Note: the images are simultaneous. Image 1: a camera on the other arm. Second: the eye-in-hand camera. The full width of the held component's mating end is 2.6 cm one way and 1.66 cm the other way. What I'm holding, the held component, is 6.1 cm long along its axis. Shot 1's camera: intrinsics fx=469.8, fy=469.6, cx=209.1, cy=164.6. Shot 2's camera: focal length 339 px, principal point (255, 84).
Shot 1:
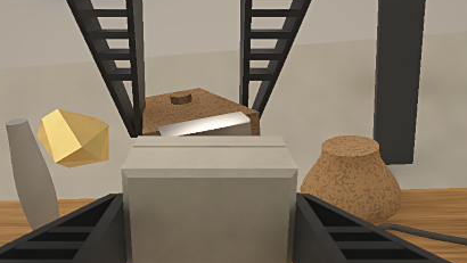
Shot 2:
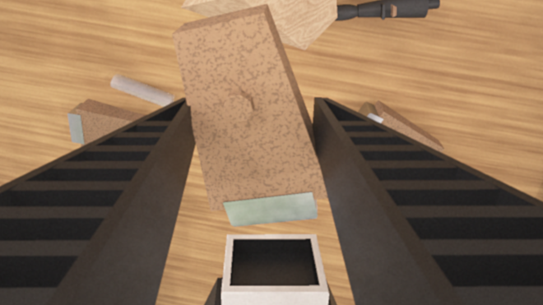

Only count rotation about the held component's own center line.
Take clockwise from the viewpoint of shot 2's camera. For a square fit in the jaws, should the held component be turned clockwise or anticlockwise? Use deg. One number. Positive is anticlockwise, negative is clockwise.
7
